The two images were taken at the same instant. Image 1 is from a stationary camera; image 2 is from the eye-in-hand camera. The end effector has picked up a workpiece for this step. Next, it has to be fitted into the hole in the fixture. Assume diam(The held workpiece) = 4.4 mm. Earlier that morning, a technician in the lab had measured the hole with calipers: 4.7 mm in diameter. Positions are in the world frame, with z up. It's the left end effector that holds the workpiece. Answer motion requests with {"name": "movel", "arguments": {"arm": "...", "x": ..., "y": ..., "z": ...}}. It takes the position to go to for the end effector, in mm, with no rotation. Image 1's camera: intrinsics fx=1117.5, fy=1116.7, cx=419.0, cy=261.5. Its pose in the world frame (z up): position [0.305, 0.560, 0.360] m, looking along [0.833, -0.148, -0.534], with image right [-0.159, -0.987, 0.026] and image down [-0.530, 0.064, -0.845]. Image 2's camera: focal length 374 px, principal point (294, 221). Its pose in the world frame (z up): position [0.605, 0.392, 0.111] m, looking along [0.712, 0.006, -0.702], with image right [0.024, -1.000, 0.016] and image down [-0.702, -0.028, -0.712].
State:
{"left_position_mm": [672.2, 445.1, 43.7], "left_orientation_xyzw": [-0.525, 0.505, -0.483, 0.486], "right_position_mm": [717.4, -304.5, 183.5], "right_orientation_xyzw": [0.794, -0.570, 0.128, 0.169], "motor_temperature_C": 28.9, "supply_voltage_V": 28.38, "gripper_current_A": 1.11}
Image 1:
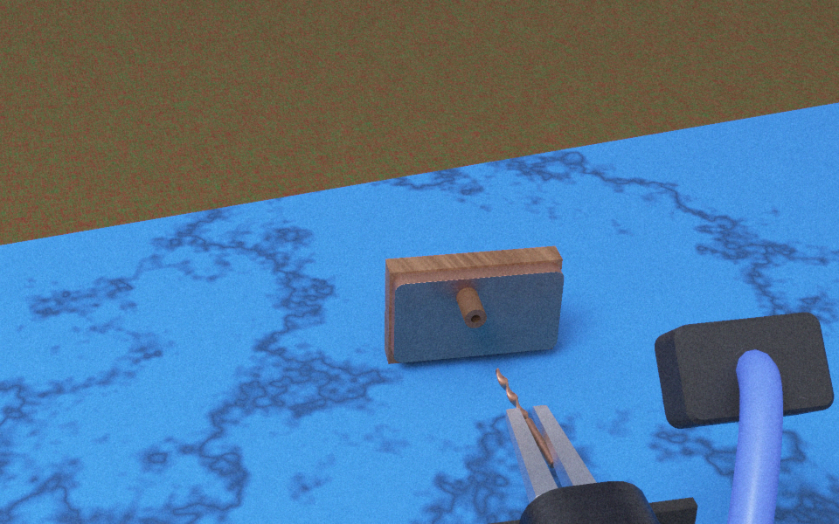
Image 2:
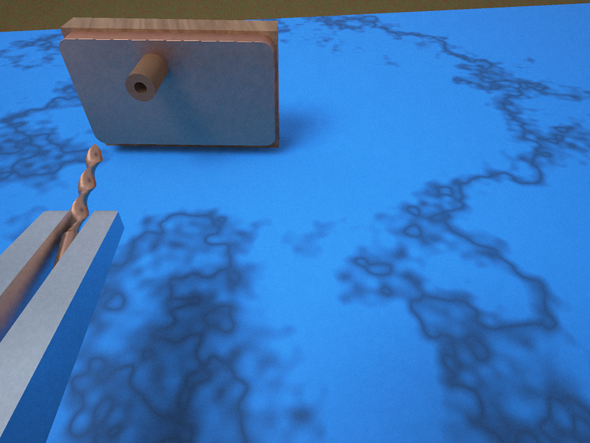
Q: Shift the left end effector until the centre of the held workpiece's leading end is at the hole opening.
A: {"name": "movel", "arguments": {"arm": "left", "x": 715.9, "y": 446.2, "z": 42.6}}

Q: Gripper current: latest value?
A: 1.11 A

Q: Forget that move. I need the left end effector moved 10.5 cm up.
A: {"name": "movel", "arguments": {"arm": "left", "x": 672.2, "y": 445.1, "z": 148.7}}
